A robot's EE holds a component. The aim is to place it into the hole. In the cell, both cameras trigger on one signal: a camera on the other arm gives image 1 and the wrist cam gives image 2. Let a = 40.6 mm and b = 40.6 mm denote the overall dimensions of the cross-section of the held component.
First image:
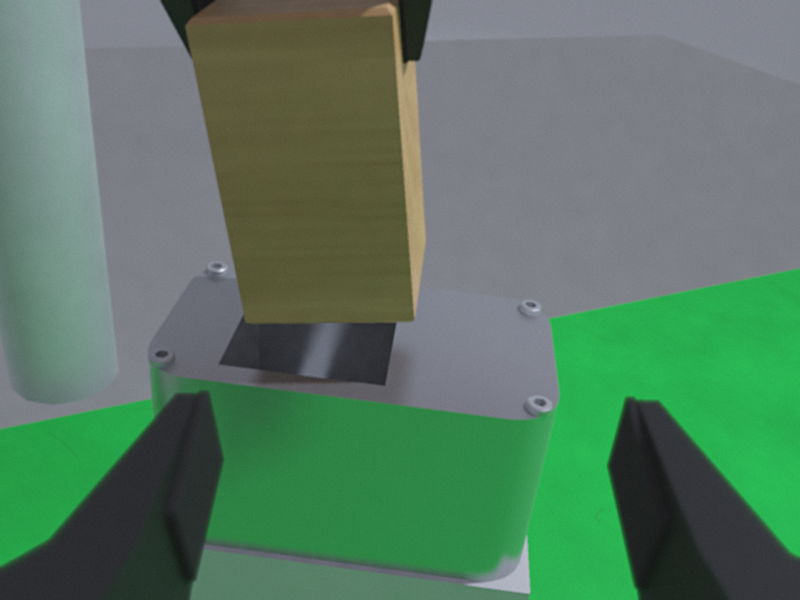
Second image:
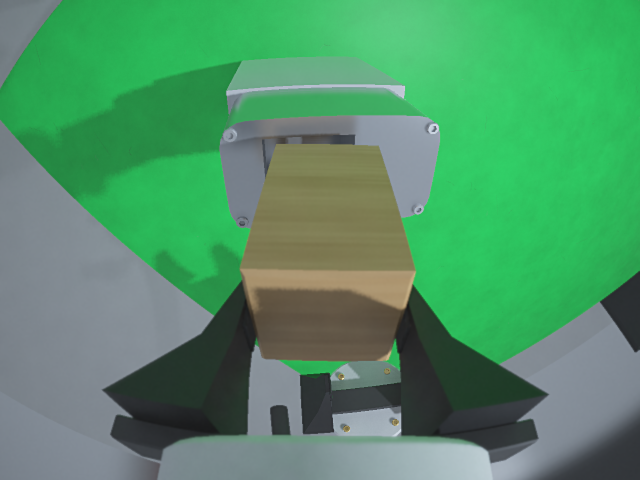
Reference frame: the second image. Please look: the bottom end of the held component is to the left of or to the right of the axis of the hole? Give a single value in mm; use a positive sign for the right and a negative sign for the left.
6
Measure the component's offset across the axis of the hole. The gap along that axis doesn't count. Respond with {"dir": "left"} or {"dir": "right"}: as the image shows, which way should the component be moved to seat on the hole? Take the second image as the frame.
{"dir": "left"}
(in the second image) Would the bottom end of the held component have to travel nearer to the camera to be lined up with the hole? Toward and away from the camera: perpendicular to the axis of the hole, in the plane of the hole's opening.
no
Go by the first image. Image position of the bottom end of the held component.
[342, 282]
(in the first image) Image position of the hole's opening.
[316, 329]
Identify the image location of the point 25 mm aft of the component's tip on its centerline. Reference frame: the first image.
[331, 193]
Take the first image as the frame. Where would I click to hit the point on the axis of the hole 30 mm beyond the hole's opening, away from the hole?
[321, 227]
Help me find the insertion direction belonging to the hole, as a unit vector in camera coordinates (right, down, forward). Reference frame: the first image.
[-0.09, 0.86, 0.51]
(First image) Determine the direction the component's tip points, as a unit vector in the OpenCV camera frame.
[0.07, 0.85, 0.52]
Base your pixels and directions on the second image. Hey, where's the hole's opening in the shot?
[309, 177]
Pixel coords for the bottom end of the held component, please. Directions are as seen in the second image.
[326, 186]
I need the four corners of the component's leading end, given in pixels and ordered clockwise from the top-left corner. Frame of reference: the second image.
[279, 145], [375, 147], [367, 222], [284, 221]
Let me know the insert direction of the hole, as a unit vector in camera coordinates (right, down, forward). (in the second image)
[-0.14, -0.62, 0.77]
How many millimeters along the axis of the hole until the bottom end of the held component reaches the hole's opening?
14 mm
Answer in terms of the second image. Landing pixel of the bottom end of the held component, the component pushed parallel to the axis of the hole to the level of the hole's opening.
[322, 171]
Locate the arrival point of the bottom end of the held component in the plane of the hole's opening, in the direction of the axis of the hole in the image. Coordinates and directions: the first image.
[339, 327]
